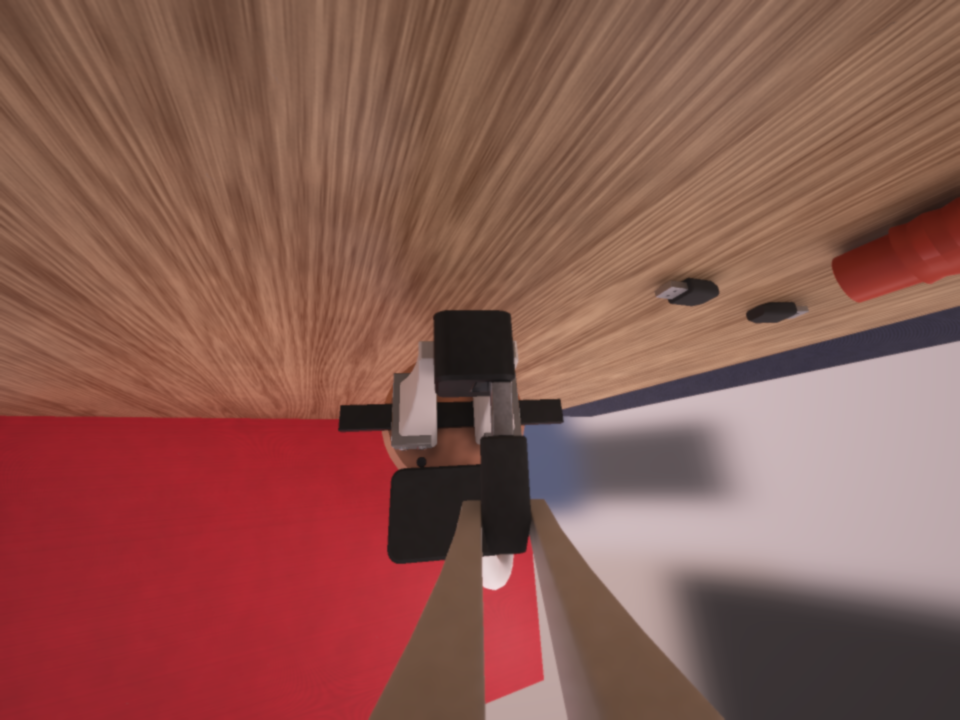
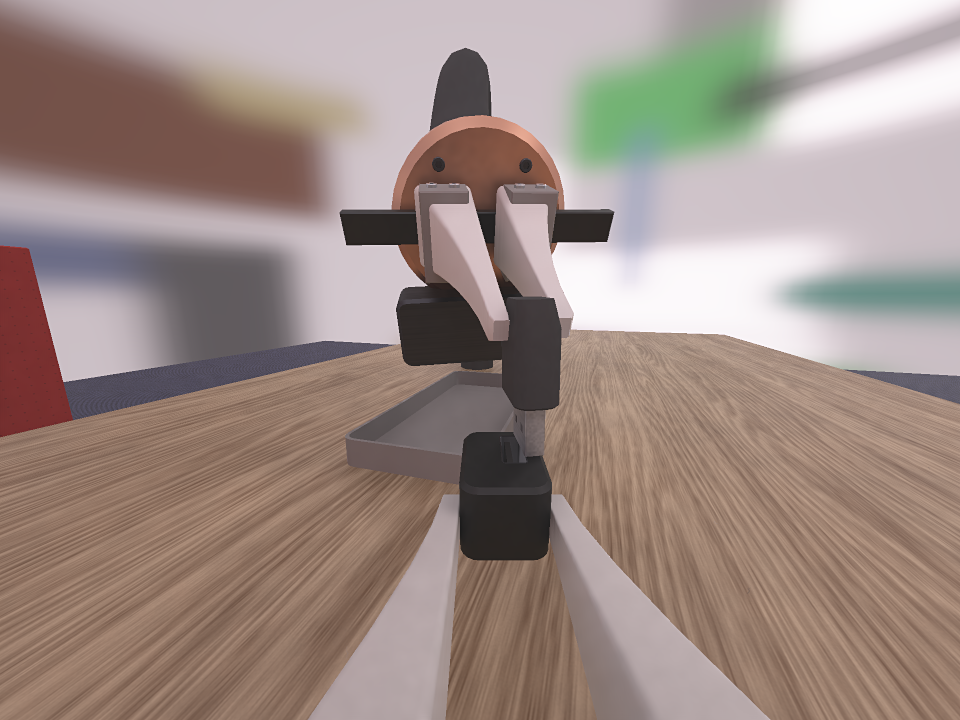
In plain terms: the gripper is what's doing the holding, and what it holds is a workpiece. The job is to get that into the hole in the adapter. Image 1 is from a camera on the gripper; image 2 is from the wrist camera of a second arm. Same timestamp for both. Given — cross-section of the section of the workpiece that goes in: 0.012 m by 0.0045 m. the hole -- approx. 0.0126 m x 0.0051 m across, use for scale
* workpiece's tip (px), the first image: (499, 386)
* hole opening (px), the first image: (483, 387)
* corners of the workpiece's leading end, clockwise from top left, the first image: (491, 381), (511, 381), (507, 390), (489, 391)
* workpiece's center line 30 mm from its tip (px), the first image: (504, 522)
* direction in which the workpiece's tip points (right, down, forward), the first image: [-0.02, -0.97, 0.26]
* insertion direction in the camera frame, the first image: [-0.05, -0.97, 0.25]
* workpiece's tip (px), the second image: (527, 444)
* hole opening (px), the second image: (512, 448)
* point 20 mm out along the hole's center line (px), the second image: (514, 366)
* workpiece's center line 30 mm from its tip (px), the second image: (529, 318)
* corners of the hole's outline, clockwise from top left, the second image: (500, 436), (520, 436), (526, 462), (503, 462)
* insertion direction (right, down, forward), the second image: [0.00, 0.97, 0.24]
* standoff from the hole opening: 0 mm
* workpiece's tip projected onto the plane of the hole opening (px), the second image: (527, 445)
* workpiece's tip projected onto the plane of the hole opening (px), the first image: (499, 385)

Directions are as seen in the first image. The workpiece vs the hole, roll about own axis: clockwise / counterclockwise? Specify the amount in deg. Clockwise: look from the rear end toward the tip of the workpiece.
counterclockwise, 7°

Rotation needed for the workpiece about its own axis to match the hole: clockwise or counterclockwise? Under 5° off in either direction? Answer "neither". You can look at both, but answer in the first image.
clockwise

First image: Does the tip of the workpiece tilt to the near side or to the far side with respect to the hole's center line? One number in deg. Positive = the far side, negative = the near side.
1

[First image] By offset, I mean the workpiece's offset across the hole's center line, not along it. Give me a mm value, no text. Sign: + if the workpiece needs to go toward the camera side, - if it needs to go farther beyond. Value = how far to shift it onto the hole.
-1

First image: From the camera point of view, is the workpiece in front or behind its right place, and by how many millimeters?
In front, 1 mm

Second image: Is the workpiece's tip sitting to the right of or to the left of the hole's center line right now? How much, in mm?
right, 4 mm

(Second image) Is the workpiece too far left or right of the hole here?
right
